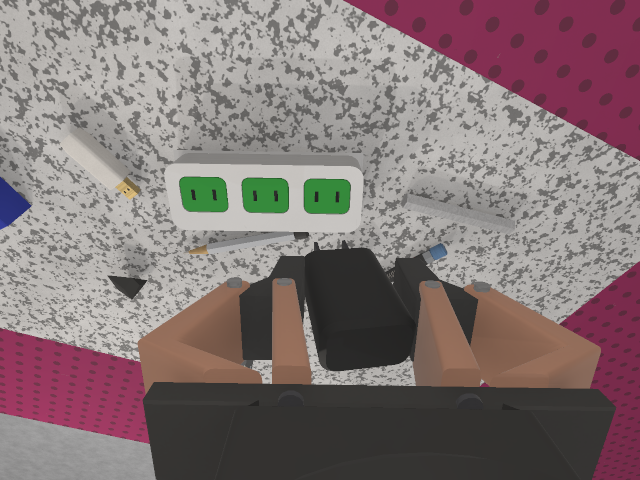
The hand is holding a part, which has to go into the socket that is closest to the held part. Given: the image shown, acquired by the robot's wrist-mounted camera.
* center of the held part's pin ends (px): [329, 246]
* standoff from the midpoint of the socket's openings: 63 mm
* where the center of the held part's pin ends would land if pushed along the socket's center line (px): [327, 196]

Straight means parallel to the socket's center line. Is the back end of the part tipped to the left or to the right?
right

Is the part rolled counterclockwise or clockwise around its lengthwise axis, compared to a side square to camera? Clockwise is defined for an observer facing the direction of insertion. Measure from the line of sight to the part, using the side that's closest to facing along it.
clockwise

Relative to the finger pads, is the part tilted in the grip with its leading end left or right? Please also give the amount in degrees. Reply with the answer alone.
10° left
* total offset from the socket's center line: 0 mm
